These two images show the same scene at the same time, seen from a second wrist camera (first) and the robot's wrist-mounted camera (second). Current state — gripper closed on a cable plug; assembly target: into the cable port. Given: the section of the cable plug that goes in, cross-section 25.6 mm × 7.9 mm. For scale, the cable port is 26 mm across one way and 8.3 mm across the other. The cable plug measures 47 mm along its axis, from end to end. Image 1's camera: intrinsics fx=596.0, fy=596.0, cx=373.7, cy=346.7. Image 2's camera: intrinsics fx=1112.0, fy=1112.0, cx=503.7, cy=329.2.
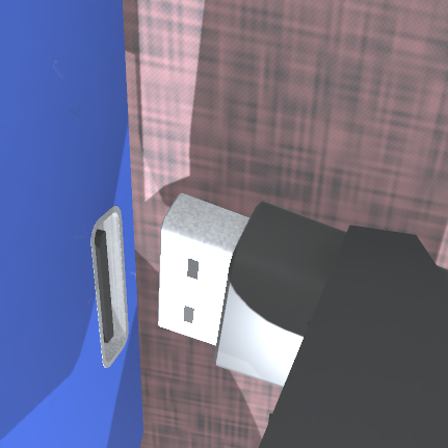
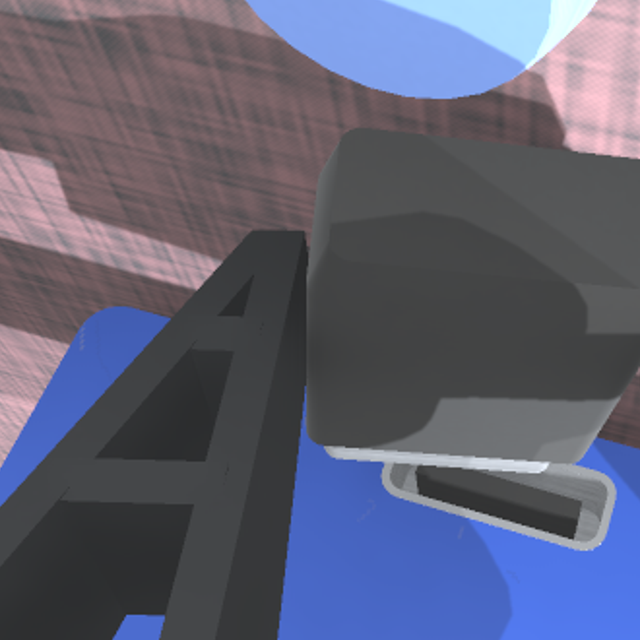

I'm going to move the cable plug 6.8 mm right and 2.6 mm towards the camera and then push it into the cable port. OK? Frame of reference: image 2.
Not yet. Tilt the cable plug's back end 8.0° left and 3.2° away from the camera, pivoting on its leading end. Turn it 15.8° clockwise, as seen from its back end. Then make that move, and slide it straight in.
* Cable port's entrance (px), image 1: (111, 290)
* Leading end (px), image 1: (168, 264)
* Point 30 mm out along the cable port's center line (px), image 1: (290, 329)
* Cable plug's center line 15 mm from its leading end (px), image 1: (259, 296)
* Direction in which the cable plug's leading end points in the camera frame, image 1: [-0.94, -0.33, -0.12]
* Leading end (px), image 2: (438, 433)
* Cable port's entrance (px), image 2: (498, 484)
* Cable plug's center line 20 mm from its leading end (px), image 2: (460, 359)
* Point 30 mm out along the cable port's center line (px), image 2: (502, 368)
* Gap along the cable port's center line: 9.5 mm
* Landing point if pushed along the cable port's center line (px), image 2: (441, 466)
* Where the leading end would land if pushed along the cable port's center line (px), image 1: (109, 251)
